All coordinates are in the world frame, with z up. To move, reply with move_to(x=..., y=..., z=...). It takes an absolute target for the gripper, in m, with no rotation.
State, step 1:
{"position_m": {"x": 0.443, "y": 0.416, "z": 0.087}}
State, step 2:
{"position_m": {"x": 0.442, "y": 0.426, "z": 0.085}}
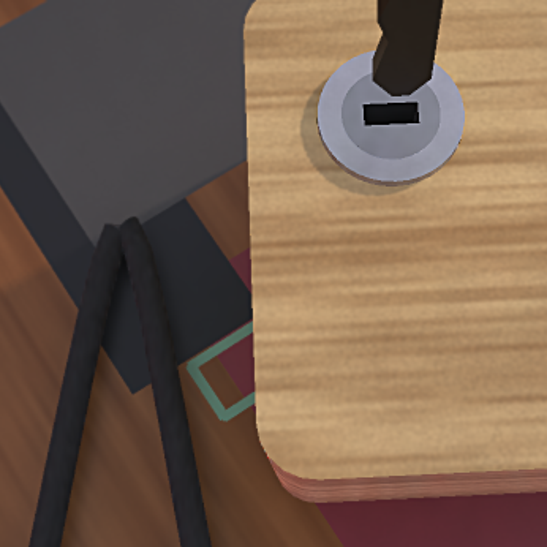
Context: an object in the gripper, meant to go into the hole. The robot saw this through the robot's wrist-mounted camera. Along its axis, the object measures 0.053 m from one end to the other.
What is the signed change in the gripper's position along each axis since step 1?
{"x": -0.001, "y": 0.010, "z": -0.002}
